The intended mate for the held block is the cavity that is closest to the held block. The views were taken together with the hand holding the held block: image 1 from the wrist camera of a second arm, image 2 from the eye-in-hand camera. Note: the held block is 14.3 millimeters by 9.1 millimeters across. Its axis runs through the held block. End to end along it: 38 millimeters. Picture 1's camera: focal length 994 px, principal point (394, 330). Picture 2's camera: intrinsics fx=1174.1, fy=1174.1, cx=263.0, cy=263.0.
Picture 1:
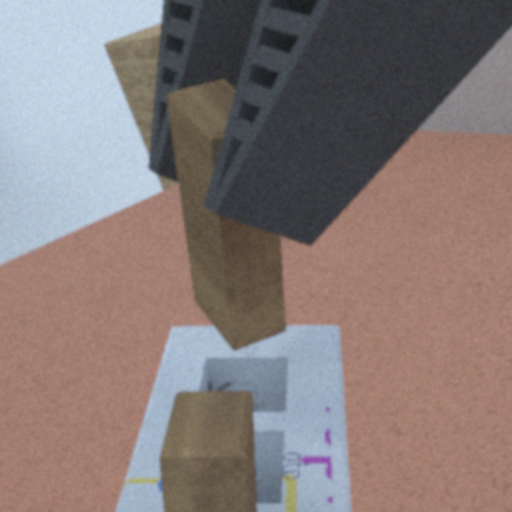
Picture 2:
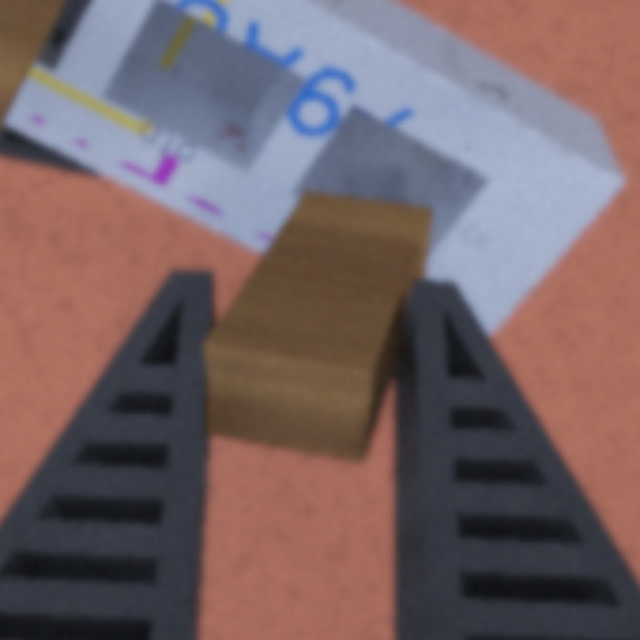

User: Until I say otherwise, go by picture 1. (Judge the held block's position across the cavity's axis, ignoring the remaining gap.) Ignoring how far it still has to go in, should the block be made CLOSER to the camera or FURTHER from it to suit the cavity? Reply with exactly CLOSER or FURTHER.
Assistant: FURTHER
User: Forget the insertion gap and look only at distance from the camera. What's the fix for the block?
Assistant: Move it away from the camera.
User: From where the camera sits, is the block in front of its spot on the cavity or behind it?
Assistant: in front
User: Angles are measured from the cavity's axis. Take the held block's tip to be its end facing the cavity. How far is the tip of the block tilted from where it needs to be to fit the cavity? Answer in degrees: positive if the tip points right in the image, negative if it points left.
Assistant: +2.5°
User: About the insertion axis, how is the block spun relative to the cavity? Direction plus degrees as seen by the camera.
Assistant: CCW 29.0°
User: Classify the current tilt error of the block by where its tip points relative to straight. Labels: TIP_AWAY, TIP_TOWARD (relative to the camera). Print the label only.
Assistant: TIP_AWAY
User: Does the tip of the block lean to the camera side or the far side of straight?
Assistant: It leans to the far side, by 15.7°.
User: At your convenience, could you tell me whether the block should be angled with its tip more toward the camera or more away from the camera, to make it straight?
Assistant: Toward
